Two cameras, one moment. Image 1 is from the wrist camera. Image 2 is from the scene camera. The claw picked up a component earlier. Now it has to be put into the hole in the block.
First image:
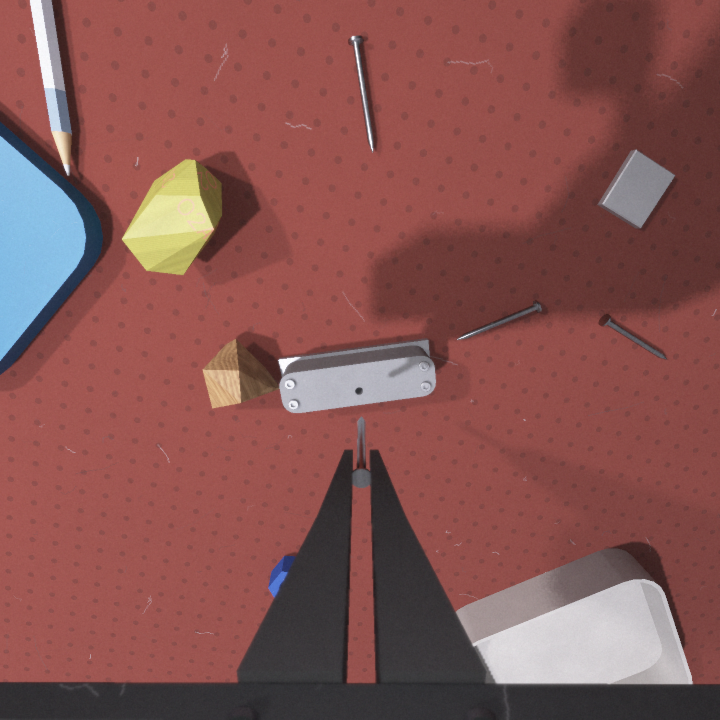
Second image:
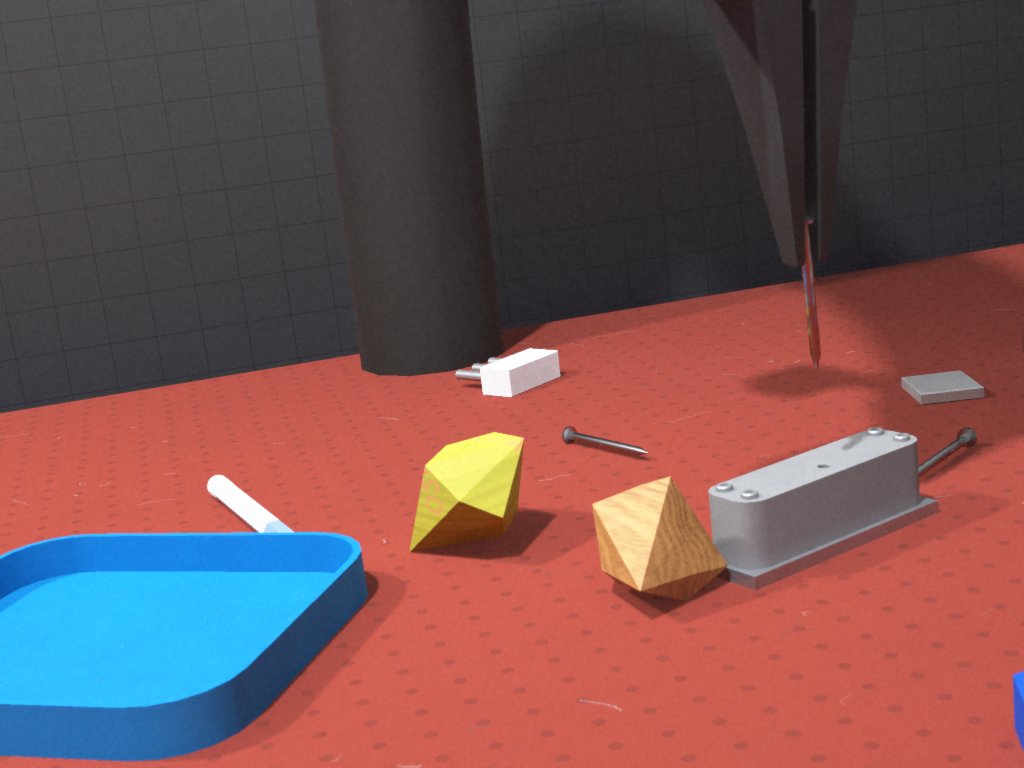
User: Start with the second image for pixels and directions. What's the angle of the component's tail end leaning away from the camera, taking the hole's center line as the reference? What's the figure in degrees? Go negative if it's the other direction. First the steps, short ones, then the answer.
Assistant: Tip at (817, 369)
30 mm back along its center line: (808, 274)
If it were straight, that would be at (810, 272)
The difference has a component of 1.0 px nearer to the camera
At about 0.63 px/mm, that's 1.0 / 0.63 = 1.6 mm
Its tail end leans asin(1.6 / 30) = 3° that way, so its tip points further from the camera
Answer: -3
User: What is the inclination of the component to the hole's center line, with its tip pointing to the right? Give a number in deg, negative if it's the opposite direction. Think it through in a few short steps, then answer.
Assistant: Tip at (817, 369)
30 mm back along its center line: (808, 274)
If it were straight, that would be at (810, 272)
The difference has a component of 2.5 px to the left
At about 3.42 px/mm, that's 2.5 / 3.42 = 0.7 mm
Its tail end leans asin(0.7 / 30) = 1° that way, so its tip points to the right
Answer: 1
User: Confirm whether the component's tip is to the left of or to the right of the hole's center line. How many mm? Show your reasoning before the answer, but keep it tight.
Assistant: Tip at (817, 369), hole at (824, 465)
Gap along the axis ≈ 30.9 mm
Pushed straight in, it lands at (823, 466)
Its miss has a component of 0.7 px to the left
Scale that way ≈ 3.31 px/mm
Offset = 0.7 / 3.31 = 0.2 mm
Answer: 0.2 mm left
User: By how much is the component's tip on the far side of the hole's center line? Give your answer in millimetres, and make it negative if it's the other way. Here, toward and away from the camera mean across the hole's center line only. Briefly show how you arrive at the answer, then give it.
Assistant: The second image: tip at (817, 369), hole at (824, 465)
The first image: tip at (361, 416), hole at (359, 391)
Let g be the gap along the axis, d the offset away from the second image's camera, and s the offset to the right in the second image
s ≈ -0.2 mm
In the second image it looks 29.2 mm out along the axis: 0.95 g + 0.31 d = 29.2
In the first image it looks 11.2 mm out along the axis: 0.35 g - 0.65 d + 0.67 s = 11.2
Solving: g = 31.0 mm, d = -0.8 mm
Answer: -0.8
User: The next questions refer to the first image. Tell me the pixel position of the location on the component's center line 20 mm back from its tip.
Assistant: (361, 439)
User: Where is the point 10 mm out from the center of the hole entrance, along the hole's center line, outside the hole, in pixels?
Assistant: (360, 398)
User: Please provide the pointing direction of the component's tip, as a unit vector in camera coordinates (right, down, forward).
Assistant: [0.00, -0.31, 0.95]
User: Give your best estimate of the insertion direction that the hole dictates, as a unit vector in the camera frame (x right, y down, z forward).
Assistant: [-0.05, -0.28, 0.96]
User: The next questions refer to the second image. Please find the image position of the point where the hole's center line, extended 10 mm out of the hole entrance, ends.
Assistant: (822, 434)
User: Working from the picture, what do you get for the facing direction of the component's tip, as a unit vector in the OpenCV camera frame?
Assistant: [0.15, 0.95, 0.29]
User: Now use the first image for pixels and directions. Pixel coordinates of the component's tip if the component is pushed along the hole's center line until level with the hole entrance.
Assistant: (358, 391)
